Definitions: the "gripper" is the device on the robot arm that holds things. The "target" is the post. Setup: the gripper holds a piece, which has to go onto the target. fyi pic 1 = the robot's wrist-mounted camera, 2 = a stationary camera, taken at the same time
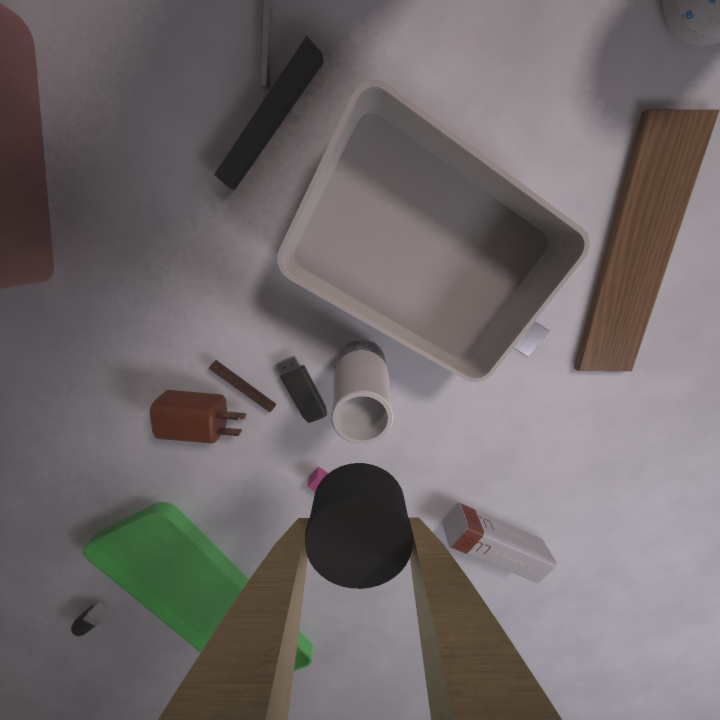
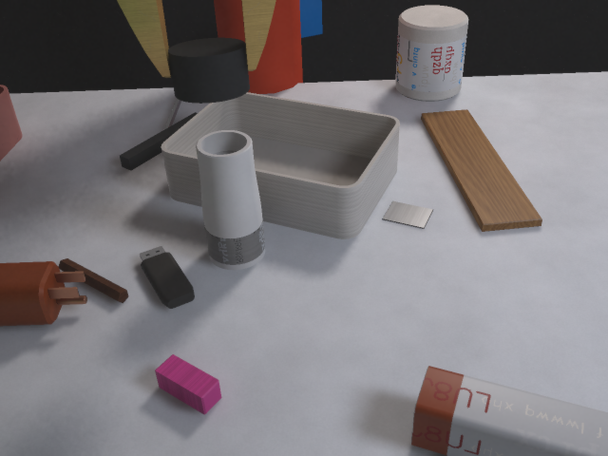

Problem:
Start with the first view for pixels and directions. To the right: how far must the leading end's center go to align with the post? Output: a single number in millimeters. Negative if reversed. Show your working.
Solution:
Leading end at [359, 503], post at [362, 419]
Gap along the axis ≈ 37.4 mm
Pushed straight on, it lands at [358, 446]
Its miss has a component of 4.1 px to the left
Scale that way ≈ 2.02 px/mm
Offset = 4.1 / 2.02 = 2.0 mm
Final answer: 2.0
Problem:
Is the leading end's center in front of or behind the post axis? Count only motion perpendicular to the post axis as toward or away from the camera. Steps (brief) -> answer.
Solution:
The first view: leading end at [359, 503], post at [362, 419]
The second view: leading end at [212, 91], post at [223, 142]
Let g be the gap along the axis, d the offset away from the first view's camera, and s the offset to the right in the first view
s ≈ -2.0 mm
In the first view it looks 33.2 mm out along the axis: 0.52 g + 0.85 d + 0.01 s = 33.2
In the second view it looks 25.0 mm out along the axis: 0.88 g - 0.48 d - 0.01 s = 25.0
Solving: g = 37.3 mm, d = 16.3 mm
Final answer: behind
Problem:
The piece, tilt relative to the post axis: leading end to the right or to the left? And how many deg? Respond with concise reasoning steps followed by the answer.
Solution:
Leading end at [359, 503]
20 mm back along its center line: [358, 541]
If it were straight, that would be at [359, 548]
The difference has a component of 0.2 px to the left
At about 2.92 px/mm, that's 0.2 / 2.92 = 0.1 mm
Its rear end leans asin(0.1 / 20) = 0° that way
Final answer: 0°
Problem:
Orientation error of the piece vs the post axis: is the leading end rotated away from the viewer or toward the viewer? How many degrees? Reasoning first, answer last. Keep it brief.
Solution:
Leading end at [359, 503]
20 mm back along its center line: [358, 541]
If it were straight, that would be at [359, 548]
The difference has a component of 6.1 px toward the viewer
At about 2.12 px/mm, that's 6.1 / 2.12 = 2.9 mm
Its rear end leans asin(2.9 / 20) = 8° that way, so its leading end points away from the viewer
Final answer: 8° away
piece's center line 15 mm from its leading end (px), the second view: [208, 60]
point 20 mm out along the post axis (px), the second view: [219, 109]
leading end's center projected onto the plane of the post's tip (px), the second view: [221, 158]
